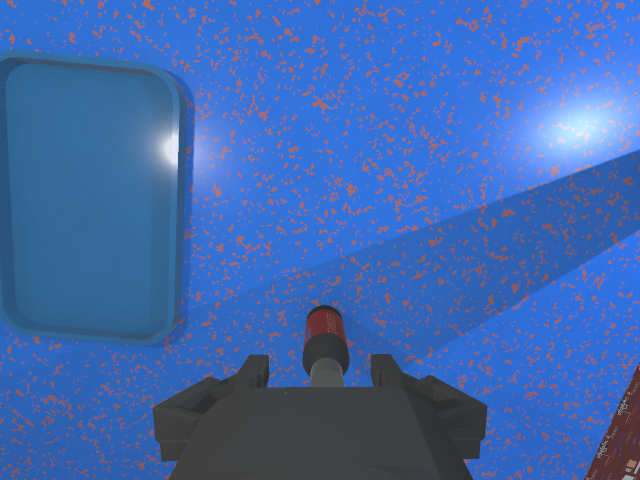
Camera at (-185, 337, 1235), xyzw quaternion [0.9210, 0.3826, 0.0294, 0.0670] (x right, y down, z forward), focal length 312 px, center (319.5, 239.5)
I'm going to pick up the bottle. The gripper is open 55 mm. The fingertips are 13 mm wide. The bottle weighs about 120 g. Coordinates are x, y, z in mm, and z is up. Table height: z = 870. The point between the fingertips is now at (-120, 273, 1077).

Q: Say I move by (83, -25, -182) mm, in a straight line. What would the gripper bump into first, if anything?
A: The bottle

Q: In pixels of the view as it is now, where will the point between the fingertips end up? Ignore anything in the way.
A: (354, 340)

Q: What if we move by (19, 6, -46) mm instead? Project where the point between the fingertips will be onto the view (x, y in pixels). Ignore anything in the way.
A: (344, 341)

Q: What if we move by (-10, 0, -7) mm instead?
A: (306, 346)

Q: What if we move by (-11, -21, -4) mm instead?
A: (280, 373)

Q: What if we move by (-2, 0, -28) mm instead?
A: (318, 338)
